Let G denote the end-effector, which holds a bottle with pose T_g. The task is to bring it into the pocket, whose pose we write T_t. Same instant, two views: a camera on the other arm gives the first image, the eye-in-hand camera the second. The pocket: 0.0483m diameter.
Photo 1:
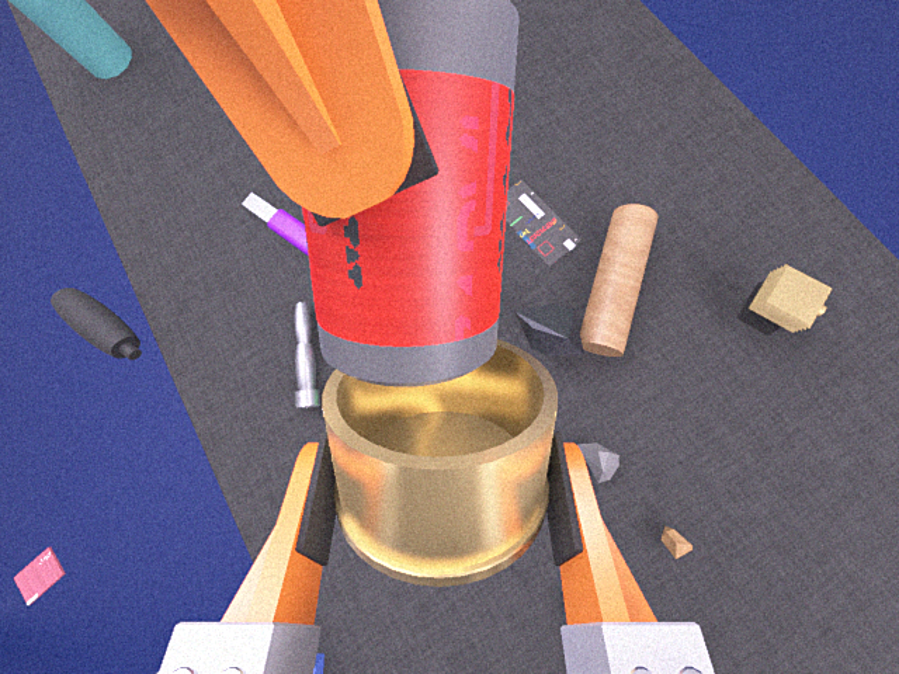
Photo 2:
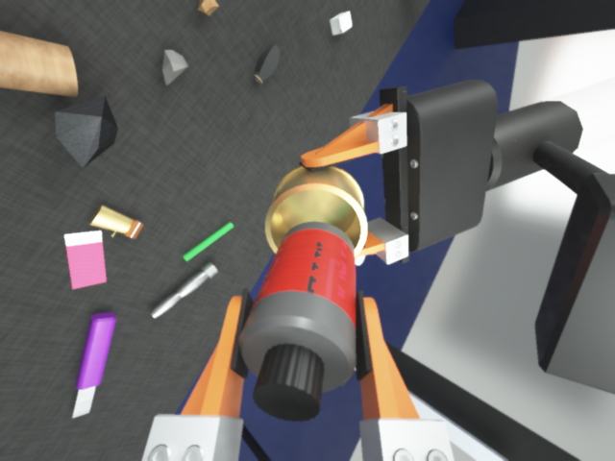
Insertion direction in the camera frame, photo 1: [0.00, 0.89, 0.46]

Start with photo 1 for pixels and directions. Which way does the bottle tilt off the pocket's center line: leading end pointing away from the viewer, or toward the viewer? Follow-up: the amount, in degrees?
Toward, 4 degrees
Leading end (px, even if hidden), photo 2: (317, 252)
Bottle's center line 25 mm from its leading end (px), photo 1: (407, 234)
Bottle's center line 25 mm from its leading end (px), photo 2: (310, 285)
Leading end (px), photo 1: (410, 347)
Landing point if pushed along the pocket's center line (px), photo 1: (412, 382)
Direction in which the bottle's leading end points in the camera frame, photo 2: [0.15, -0.50, 0.85]

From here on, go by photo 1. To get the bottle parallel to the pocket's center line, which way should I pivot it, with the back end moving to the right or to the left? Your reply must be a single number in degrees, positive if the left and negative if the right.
1

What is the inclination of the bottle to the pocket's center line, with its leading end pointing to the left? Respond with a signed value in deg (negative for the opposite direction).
1
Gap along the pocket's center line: 9.5 mm
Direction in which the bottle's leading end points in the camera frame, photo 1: [-0.01, 0.92, 0.40]
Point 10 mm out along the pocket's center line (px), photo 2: (314, 242)
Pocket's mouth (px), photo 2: (315, 232)
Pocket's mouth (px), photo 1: (440, 382)
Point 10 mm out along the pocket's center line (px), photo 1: (440, 345)
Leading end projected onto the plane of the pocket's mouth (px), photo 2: (318, 242)
